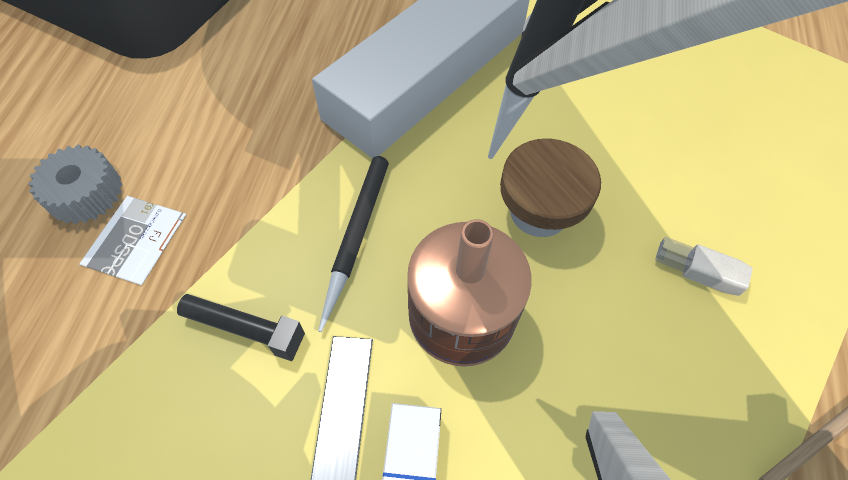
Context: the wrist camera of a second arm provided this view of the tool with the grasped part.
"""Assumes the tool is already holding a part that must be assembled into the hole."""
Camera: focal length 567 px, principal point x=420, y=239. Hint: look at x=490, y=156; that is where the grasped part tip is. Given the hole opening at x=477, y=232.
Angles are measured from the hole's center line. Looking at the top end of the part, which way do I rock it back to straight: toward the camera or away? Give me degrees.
Toward the camera, 2.5°
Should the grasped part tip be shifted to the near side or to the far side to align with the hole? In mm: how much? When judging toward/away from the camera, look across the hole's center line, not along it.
3.3 mm to the near side
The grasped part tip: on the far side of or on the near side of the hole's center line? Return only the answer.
far side
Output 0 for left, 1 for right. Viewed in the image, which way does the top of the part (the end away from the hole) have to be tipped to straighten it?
0
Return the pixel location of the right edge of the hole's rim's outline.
x=490, y=235
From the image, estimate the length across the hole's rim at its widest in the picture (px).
26
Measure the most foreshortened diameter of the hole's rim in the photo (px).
22
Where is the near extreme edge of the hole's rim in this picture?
x=475, y=243
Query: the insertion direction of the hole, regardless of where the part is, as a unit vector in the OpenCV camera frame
[-0.01, 0.49, 0.87]
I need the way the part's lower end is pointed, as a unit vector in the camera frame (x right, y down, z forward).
[-0.17, 0.49, 0.86]
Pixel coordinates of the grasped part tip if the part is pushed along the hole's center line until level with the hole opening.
x=477, y=225
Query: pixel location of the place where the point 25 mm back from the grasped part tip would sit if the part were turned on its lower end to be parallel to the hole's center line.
x=501, y=98
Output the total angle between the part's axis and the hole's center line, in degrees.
9.3
